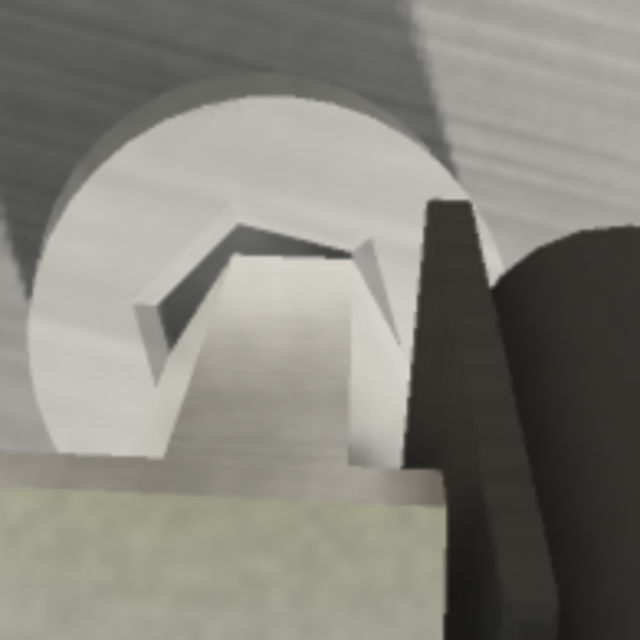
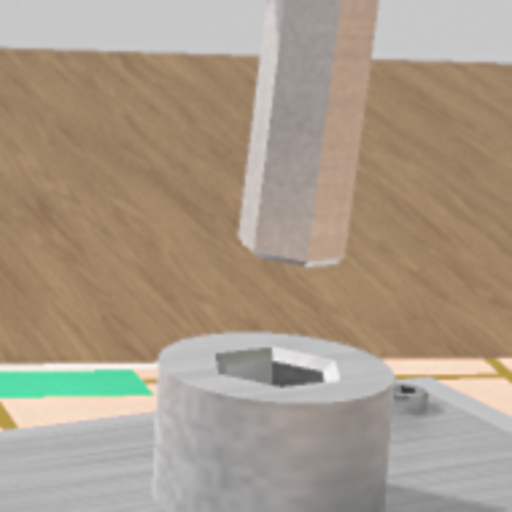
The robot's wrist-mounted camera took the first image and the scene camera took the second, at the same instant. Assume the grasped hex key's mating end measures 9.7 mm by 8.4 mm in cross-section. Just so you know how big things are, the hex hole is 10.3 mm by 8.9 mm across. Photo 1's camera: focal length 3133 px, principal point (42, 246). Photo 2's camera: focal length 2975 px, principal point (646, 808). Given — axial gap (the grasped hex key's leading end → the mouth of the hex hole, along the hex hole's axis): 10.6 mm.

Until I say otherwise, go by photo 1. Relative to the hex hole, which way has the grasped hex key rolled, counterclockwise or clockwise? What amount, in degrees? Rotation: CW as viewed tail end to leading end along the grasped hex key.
Counterclockwise, 13°
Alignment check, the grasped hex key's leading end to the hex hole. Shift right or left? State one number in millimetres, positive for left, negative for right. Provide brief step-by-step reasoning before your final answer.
Leading end at (289, 357), hex hole at (270, 337)
Gap along the axis ≈ 10.6 mm
Pushed straight in, it lands at (276, 315)
Its miss has a component of 6.5 px right
Scale that way ≈ 22.75 px/mm
Offset = 6.5 / 22.75 = 0.3 mm
Final answer: +0.3
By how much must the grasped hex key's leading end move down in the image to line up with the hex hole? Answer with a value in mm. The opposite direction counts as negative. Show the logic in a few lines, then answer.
Leading end at (289, 357), hex hole at (270, 337)
Gap along the axis ≈ 10.6 mm
Pushed straight in, it lands at (276, 315)
Its miss has a component of 22.4 px up in the image
Scale that way ≈ 22.41 px/mm
Offset = 22.4 / 22.41 = 1.0 mm
Final answer: +1.0
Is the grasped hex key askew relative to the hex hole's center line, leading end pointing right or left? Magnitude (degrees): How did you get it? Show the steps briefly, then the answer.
Leading end at (289, 357)
30 mm back along its center line: (267, 503)
If it were straight, that would be at (338, 526)
The difference has a component of 71.8 px left
At about 32.14 px/mm, that's 71.8 / 32.14 = 2.2 mm
Its tail end leans asin(2.2 / 30) = 4° that way, so its leading end points right
Final answer: Right, 4°
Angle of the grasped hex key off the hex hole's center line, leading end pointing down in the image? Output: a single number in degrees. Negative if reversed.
+1
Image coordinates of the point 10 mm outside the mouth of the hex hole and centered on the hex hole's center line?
(281, 379)
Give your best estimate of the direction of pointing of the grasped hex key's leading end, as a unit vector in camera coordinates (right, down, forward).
[0.10, -0.12, 0.99]
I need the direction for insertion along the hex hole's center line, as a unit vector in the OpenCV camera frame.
[0.03, -0.14, 0.99]
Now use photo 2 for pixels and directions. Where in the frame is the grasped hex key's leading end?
(290, 254)
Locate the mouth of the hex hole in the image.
(277, 366)
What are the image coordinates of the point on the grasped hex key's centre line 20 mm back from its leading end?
(319, 27)
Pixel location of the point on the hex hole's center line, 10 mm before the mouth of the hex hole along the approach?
(283, 258)
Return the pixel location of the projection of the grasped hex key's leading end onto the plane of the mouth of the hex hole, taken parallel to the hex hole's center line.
(283, 370)
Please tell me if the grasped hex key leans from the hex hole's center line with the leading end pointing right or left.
Left
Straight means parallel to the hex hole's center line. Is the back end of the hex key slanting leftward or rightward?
It slants rightward.
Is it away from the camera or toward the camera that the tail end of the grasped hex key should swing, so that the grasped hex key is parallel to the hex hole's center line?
Toward
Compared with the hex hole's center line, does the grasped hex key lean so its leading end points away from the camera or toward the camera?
Toward
